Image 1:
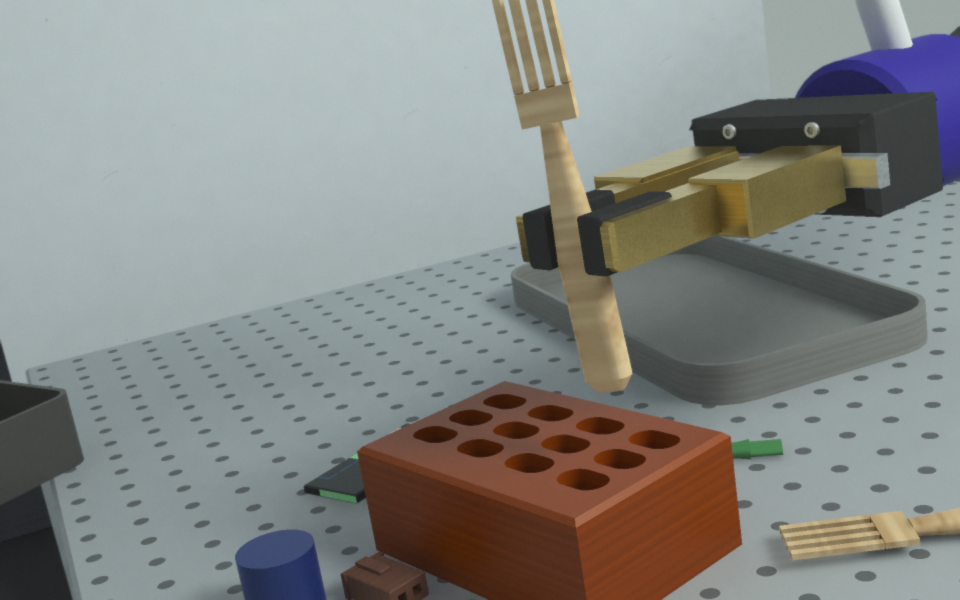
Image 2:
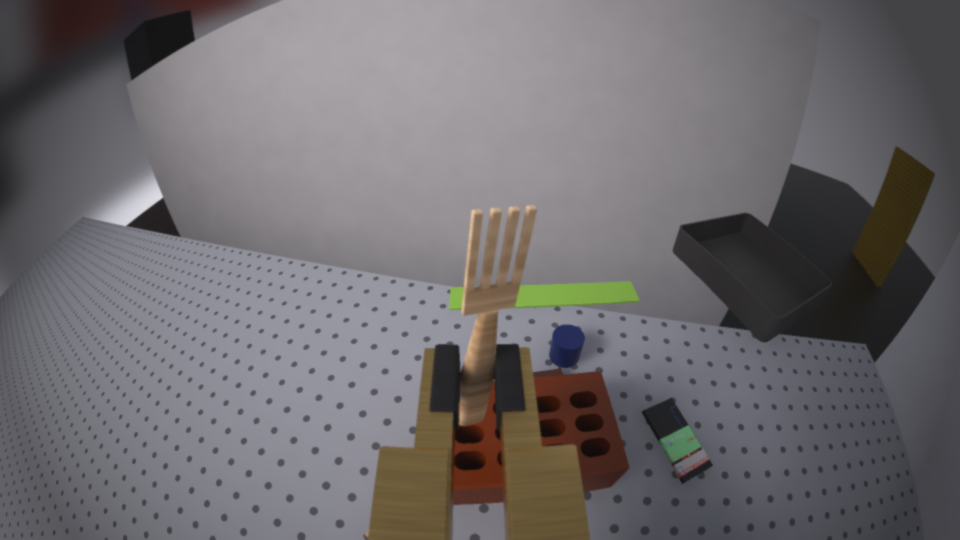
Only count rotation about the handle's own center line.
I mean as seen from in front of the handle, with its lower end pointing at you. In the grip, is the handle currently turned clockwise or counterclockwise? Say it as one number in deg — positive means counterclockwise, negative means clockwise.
-19

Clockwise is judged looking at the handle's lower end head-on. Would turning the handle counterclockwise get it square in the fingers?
yes

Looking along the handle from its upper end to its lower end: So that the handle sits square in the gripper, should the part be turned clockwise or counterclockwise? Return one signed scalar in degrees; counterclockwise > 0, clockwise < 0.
-19
